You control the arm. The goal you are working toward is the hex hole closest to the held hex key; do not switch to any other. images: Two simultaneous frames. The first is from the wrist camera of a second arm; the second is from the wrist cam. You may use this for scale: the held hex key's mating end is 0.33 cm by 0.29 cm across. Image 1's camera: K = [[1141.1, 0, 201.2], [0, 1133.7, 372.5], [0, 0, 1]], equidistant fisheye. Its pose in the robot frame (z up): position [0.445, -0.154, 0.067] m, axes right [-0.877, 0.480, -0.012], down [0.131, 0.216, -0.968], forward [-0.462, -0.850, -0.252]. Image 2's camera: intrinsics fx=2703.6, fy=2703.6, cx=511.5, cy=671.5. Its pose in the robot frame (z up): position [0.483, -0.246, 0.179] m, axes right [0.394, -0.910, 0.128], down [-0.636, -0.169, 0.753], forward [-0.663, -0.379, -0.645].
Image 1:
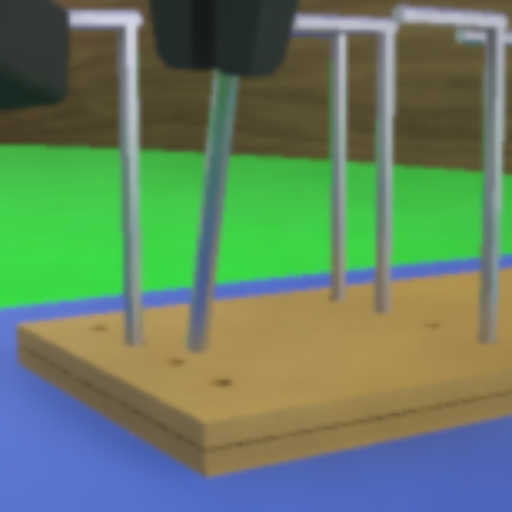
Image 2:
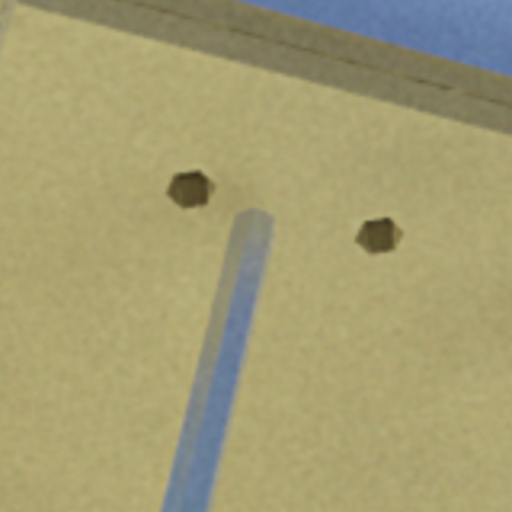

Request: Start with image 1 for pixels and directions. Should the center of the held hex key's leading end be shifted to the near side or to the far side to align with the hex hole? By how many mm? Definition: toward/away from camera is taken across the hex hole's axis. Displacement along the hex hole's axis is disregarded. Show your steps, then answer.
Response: Image 1: tip at (196, 349), hex hole at (221, 382)
Image 2: tip at (255, 223), hex hole at (191, 189)
Let g be the gap along the axis, d the offset away from image 1's camera, and s the offset to the right in image 1
s ≈ -3.5 mm
In image 1 it looks 4.9 mm out along the axis: 0.97 g + 0.26 d = 4.9
In image 2 it looks 4.4 mm across the axis (right is positive): 0.63 d - 0.78 s = 4.4
Solving: g = 4.3 mm, d = 2.7 mm
=> near side, 2.7 mm

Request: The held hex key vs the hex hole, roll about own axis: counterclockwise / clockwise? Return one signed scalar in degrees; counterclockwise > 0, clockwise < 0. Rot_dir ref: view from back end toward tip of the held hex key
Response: 22

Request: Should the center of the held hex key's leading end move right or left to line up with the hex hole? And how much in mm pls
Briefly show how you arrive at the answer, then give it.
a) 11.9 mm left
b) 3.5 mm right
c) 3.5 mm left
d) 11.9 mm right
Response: Tip at (196, 349), hex hole at (221, 382)
Gap along the axis ≈ 4.4 mm
Pushed straight in, it lands at (197, 378)
Its miss has a component of 23.9 px left
Scale that way ≈ 6.84 px/mm
Offset = 23.9 / 6.84 = 3.5 mm
=> b

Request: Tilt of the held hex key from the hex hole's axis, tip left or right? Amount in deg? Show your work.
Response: Tip at (196, 349)
30 mm back along its center line: (218, 152)
If it were straight, that would be at (194, 145)
The difference has a component of 23.9 px right
At about 7.18 px/mm, that's 23.9 / 7.18 = 3.3 mm
Its back end leans asin(3.3 / 30) = 6° that way, so its tip points left
=> left, 6°

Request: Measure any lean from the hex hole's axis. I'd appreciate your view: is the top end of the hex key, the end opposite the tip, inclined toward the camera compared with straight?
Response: Yes

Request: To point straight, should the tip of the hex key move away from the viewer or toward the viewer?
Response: toward
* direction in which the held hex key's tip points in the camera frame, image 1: [-0.10, 0.90, 0.43]
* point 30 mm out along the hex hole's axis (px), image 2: (214, 482)
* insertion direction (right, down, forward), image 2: [-0.13, -0.75, 0.65]
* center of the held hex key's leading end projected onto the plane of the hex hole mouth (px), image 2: (251, 184)
